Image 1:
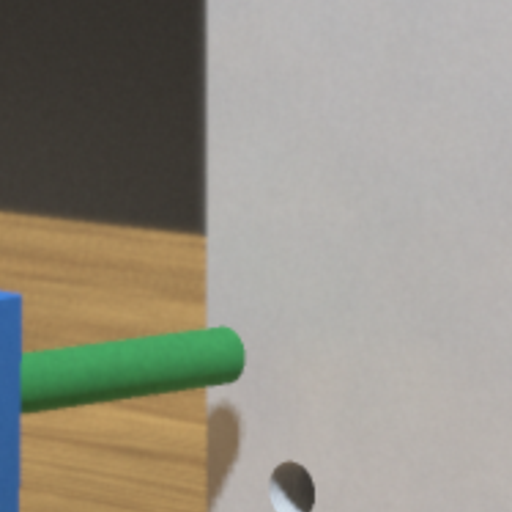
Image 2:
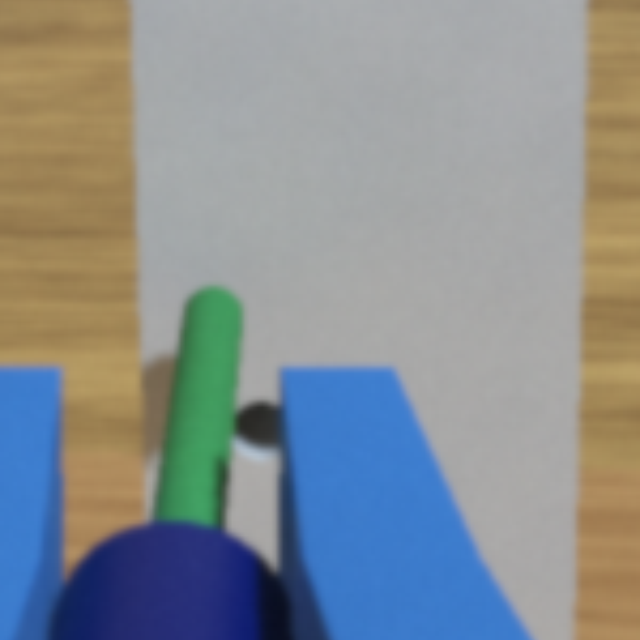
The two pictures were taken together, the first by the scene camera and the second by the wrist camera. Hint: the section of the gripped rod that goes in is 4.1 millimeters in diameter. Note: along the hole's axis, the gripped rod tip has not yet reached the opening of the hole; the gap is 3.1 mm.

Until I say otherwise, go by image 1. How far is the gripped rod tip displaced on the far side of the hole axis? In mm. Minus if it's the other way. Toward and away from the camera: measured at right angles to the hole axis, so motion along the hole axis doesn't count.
1
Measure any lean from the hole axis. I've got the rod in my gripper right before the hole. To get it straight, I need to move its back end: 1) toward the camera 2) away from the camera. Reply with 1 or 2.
1
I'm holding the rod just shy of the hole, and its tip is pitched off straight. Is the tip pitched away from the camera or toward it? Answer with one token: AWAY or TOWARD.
TOWARD
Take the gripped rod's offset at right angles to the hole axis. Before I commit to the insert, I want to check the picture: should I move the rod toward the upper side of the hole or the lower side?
Move it toward the lower side in the picture.
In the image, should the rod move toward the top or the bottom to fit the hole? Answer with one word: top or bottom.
bottom
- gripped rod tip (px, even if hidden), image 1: (230, 354)
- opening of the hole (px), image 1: (292, 491)
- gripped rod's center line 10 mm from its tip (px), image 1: (128, 368)
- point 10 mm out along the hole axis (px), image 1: (198, 511)
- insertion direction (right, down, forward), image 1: [0.65, -0.08, 0.76]
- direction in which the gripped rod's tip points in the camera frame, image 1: [0.69, -0.07, 0.72]
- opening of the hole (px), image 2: (261, 430)
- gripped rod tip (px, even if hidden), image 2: (213, 312)
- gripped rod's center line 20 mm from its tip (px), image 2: (199, 430)
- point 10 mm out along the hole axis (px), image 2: (266, 491)
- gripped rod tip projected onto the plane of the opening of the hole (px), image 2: (213, 296)
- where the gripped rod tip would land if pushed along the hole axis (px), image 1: (258, 349)
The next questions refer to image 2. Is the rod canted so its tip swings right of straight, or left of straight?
Right
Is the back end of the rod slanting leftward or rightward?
It slants leftward.
